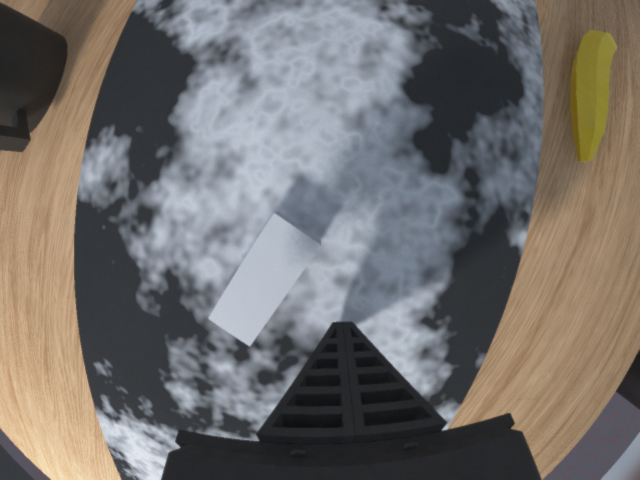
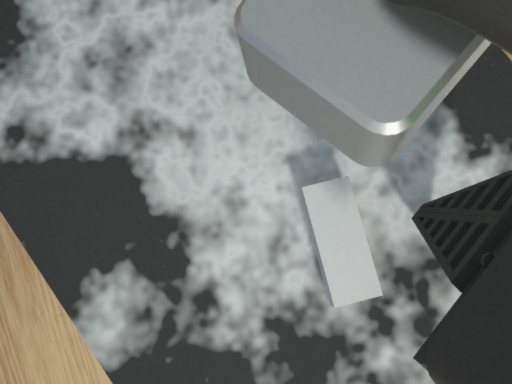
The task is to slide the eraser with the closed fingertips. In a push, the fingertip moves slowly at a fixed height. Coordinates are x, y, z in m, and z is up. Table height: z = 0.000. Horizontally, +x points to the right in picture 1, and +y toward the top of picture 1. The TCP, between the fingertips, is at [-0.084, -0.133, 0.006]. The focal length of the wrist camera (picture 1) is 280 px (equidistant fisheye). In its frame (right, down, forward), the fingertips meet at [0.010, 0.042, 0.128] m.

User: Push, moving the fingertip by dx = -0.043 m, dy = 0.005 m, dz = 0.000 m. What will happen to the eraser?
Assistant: It slides, and turns clockwise by about 20° (seen from above).

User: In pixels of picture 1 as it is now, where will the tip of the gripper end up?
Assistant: [251, 319]

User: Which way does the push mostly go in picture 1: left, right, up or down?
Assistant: left

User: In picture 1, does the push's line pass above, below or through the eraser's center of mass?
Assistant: Below it
